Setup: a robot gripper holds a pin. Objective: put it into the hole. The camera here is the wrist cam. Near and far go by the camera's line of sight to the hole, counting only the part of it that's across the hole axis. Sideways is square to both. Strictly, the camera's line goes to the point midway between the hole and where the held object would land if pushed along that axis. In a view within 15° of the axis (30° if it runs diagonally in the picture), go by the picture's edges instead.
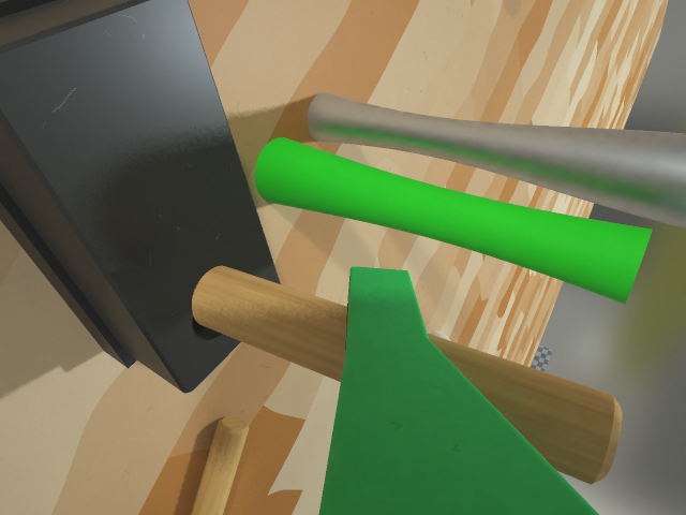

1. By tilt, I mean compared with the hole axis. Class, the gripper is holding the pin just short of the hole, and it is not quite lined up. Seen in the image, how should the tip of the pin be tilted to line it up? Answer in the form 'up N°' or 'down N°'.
up 5°
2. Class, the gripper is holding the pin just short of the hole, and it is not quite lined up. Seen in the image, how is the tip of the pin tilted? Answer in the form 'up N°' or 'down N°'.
down 5°
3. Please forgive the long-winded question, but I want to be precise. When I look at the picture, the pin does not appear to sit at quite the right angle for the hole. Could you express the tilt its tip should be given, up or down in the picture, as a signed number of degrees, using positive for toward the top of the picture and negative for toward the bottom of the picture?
+5°
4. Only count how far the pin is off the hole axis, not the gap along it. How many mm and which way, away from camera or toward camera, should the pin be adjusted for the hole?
17.4 mm away from the camera.
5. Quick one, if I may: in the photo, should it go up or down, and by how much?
Down, 2.8 mm
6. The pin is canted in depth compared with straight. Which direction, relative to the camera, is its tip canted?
Toward the camera
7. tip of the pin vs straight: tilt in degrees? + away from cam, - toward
-6°
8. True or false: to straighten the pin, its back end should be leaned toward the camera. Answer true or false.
true
